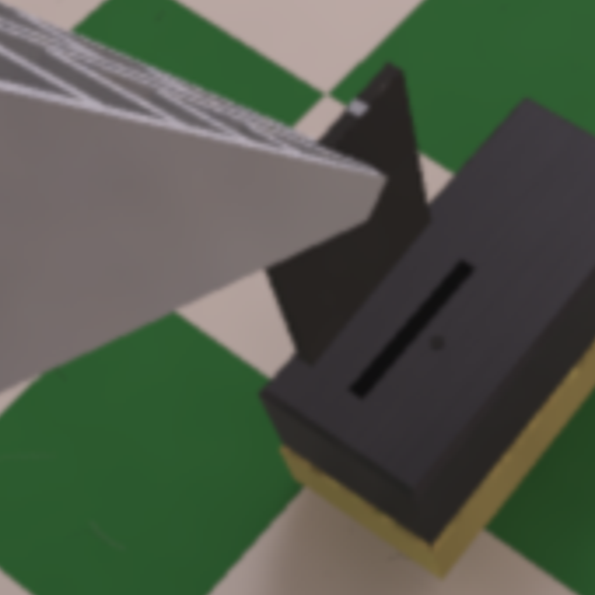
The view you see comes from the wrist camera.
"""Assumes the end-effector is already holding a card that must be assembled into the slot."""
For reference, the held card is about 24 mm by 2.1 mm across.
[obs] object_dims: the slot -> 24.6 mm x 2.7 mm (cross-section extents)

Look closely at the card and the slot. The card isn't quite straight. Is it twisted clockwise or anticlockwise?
anticlockwise
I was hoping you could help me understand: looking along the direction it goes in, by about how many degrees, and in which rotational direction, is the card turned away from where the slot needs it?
2° counterclockwise
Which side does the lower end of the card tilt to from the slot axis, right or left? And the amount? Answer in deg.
Left, 1°
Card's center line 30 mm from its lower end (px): (329, 153)
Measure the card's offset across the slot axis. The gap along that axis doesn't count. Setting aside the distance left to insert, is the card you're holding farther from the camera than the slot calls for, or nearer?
Nearer
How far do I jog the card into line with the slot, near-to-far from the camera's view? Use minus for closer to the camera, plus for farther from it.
+5.0 mm
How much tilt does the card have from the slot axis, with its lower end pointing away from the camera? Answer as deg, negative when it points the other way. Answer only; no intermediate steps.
2
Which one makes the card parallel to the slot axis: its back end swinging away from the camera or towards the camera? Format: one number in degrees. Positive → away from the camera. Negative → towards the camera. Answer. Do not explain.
2
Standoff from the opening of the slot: 21.4 mm
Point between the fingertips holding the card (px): (345, 181)
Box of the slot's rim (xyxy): [346, 258, 476, 400]
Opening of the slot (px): (413, 327)
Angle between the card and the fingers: 34°
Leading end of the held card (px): (366, 289)
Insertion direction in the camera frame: [-0.01, 0.49, 0.87]
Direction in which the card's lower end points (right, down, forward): [-0.03, 0.48, 0.88]
